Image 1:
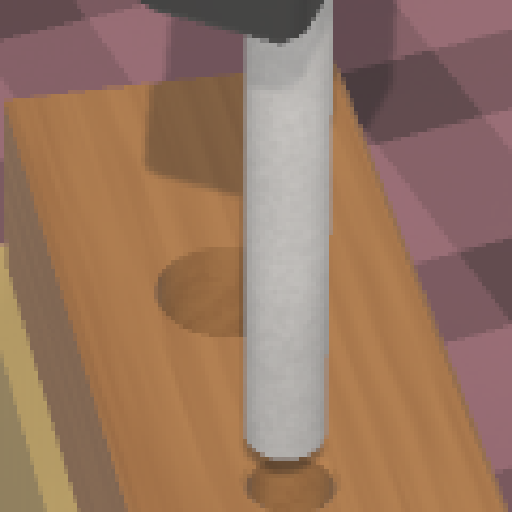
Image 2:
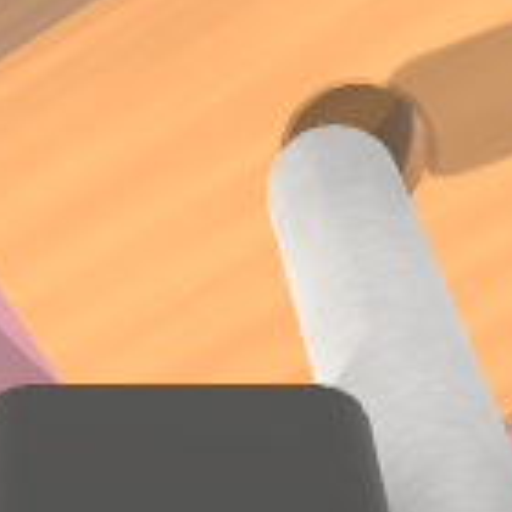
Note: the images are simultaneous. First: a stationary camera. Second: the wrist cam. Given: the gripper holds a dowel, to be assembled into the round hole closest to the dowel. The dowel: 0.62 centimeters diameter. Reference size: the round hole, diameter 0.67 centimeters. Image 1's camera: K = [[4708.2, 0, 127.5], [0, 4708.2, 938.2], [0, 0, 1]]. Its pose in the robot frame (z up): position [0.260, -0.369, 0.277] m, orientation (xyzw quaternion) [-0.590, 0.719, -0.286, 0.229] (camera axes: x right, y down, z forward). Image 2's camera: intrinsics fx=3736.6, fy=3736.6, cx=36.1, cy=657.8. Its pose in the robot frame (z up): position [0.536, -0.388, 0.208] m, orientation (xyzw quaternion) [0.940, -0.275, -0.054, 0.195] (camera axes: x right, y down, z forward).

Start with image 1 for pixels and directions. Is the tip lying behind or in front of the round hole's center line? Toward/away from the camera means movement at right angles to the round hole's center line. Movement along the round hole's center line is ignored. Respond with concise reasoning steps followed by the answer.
Image 1: tip at [285, 432], round hole at [290, 481]
Image 2: tip at [333, 191], round hole at [358, 155]
Let g be the gap along the axis, d the offset away from image 1's camera, and s the offset to the right in image 1
s ≈ -0.6 mm
In image 1 it looks 3.6 mm out along the axis: 0.75 g + 0.66 d = 3.6
In image 2 it looks -1.6 mm across the axis (right is positive): 1.0 d - 0.01 s = -1.6
Solving: g = 6.2 mm, d = -1.6 mm
Answer: In front
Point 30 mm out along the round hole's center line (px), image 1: [305, 167]
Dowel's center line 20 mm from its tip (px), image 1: [287, 219]
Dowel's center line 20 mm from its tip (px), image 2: [375, 315]
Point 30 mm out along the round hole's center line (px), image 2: [422, 360]
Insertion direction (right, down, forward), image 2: [-0.01, -0.40, 0.92]
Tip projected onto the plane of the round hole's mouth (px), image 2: [322, 153]
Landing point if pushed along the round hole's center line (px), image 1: [282, 494]

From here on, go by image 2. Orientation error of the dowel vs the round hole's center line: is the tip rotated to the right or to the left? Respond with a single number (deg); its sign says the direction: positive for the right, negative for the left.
-1

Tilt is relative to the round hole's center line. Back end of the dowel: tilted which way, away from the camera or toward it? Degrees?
Toward the camera, 2°

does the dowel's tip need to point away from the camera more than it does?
no
